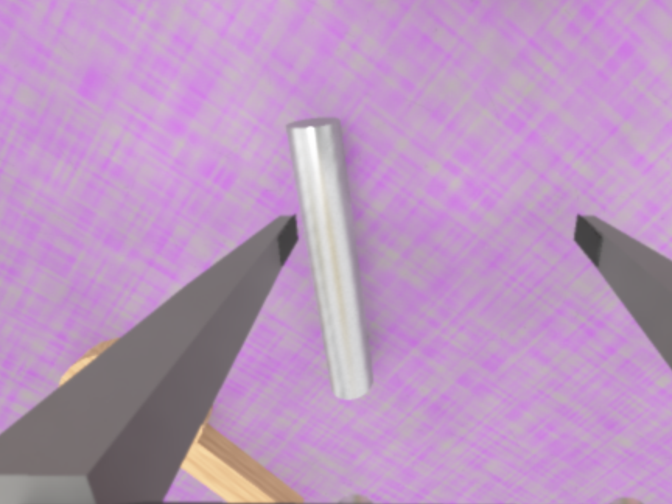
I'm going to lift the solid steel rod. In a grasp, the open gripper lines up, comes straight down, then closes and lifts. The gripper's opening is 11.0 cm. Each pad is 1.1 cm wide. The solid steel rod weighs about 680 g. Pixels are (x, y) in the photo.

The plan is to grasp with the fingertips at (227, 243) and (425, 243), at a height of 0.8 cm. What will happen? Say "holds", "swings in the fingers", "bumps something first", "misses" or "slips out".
holds
